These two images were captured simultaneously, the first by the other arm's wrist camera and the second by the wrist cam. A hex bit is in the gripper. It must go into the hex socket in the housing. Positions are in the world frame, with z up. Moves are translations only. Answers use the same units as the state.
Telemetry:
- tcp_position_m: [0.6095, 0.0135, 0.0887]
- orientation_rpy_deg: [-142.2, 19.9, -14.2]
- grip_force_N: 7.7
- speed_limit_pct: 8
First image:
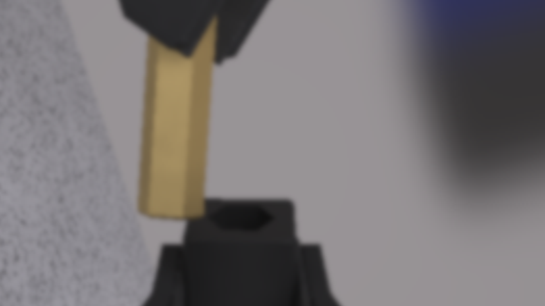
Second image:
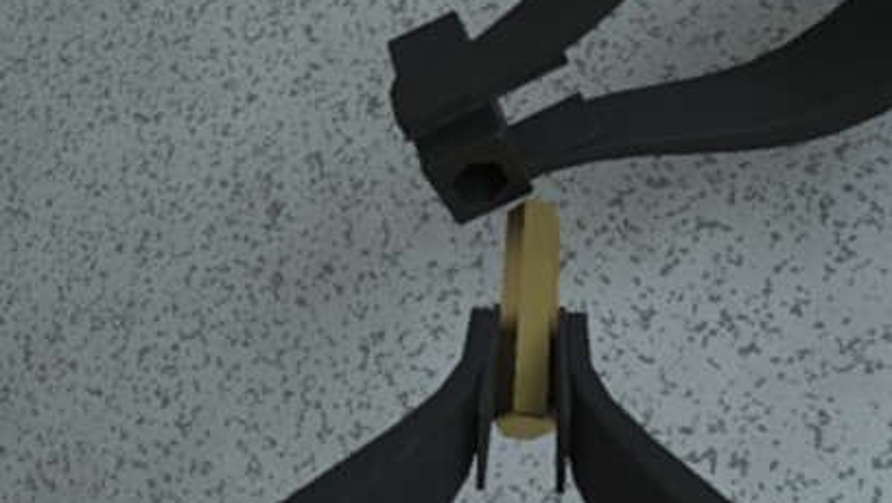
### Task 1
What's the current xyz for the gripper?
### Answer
[0.6095, 0.0135, 0.0887]
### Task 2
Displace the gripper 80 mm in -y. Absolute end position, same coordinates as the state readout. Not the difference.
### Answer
[0.6095, -0.0665, 0.0887]
